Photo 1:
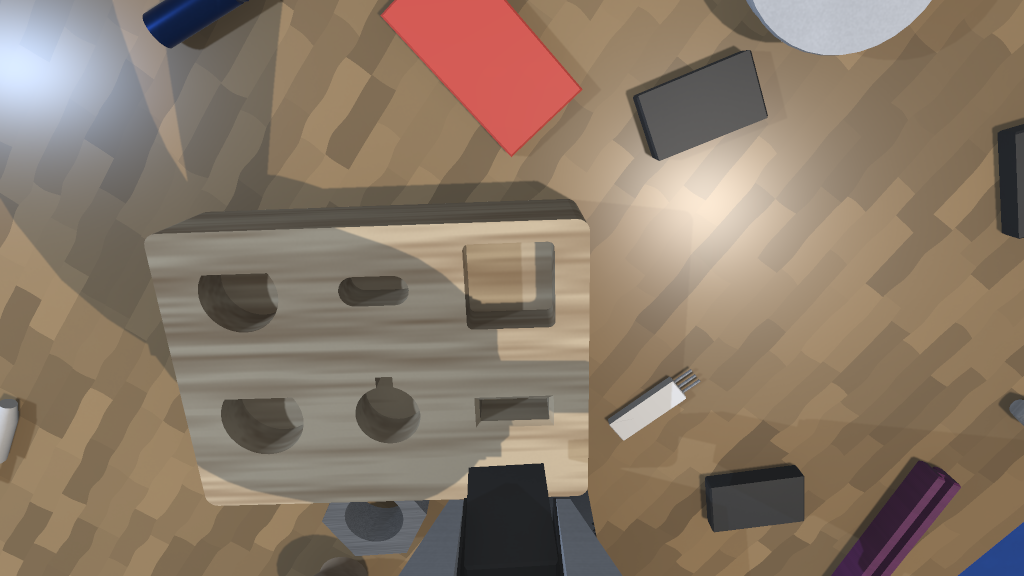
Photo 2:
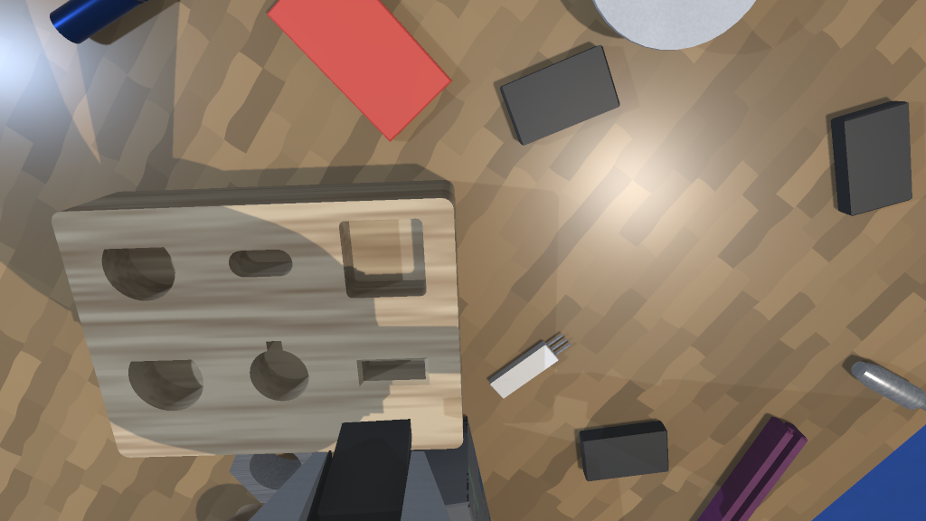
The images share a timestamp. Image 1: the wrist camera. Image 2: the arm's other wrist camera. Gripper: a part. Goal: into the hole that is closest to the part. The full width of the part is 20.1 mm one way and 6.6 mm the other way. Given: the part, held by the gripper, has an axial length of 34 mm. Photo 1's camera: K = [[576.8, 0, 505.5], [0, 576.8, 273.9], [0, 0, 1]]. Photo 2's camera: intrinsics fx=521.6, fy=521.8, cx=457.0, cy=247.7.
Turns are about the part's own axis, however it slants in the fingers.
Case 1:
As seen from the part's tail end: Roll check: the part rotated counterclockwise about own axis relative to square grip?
Yes
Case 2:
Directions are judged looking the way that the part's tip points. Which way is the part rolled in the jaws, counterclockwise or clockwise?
Counterclockwise
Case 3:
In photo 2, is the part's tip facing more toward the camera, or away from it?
Away
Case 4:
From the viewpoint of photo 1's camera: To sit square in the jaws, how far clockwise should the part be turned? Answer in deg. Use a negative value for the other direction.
+2
